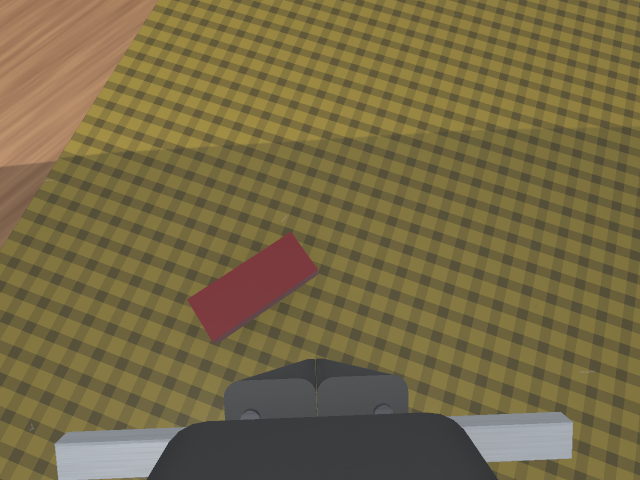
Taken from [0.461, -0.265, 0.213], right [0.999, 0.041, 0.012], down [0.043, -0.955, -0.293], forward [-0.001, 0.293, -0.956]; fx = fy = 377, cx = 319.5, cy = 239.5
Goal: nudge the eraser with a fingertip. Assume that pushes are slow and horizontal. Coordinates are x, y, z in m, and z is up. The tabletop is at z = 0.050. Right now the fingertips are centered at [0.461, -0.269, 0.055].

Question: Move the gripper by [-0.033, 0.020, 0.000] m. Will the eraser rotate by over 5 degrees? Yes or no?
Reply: Yes
